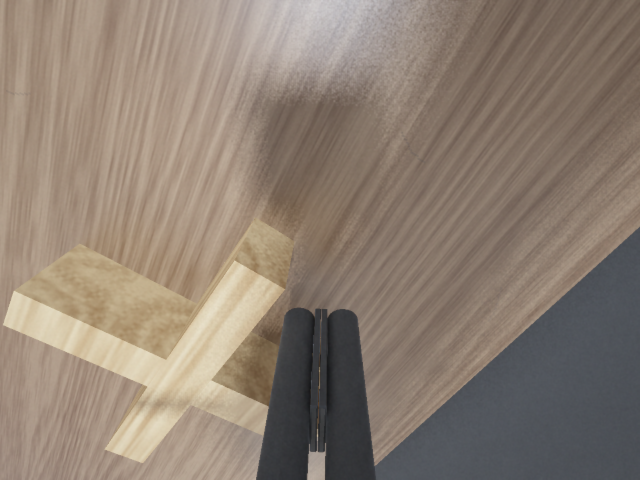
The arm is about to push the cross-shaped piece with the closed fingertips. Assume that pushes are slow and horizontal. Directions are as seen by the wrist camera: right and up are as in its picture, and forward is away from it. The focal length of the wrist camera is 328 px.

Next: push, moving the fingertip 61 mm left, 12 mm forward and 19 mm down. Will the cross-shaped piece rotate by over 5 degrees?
Yes.

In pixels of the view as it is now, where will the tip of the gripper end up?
(169, 369)

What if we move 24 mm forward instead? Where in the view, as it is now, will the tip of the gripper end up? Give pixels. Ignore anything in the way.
(320, 315)
